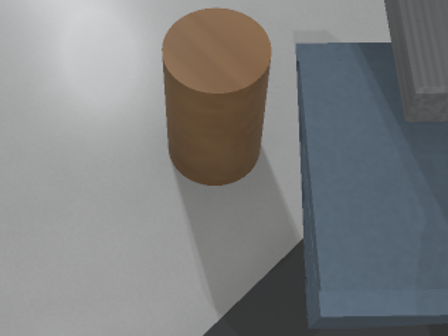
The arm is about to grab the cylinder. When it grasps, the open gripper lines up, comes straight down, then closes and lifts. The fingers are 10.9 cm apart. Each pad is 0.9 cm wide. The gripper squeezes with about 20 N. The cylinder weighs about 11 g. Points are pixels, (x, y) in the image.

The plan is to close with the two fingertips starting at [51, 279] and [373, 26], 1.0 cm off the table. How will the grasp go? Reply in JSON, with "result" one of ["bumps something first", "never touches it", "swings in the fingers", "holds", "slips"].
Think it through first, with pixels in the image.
Way in: clear.
The fingers overlap it by 2.9 cm from their tips.
Width at the pads: 2.3 cm
Once gripped, the pads press on it about 10° from head-on.
Weight: about 11 g
Center of mass: [215, 101], 0.6 cm horizontally from the middle of where it's gripped
The pads can hold that.
Answer: {"result": "holds"}
